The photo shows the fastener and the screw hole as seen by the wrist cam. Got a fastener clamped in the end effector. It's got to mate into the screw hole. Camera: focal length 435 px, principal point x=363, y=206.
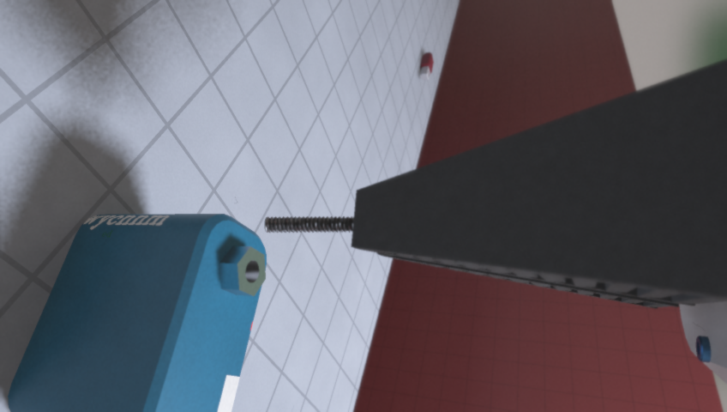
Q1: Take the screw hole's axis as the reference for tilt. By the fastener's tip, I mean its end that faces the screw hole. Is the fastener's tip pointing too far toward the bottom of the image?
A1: Yes

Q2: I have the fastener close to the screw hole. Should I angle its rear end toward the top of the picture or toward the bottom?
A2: Bottom

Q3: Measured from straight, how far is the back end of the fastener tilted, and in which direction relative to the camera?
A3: 16.3°, away from the camera

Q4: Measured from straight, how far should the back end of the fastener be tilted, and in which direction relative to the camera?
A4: 16.3°, toward the camera

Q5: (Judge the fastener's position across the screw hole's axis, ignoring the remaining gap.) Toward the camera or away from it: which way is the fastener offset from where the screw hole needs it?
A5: Away
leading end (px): x=266, y=224
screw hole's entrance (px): x=252, y=271
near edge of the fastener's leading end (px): x=264, y=224
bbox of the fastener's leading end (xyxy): [264, 216, 269, 232]
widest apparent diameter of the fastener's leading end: 16 px
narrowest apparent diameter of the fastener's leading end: 5 px
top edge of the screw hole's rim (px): x=253, y=260
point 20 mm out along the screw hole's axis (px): x=327, y=275
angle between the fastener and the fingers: 21.3 deg
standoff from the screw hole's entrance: 2.5 mm
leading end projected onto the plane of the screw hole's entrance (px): x=258, y=224
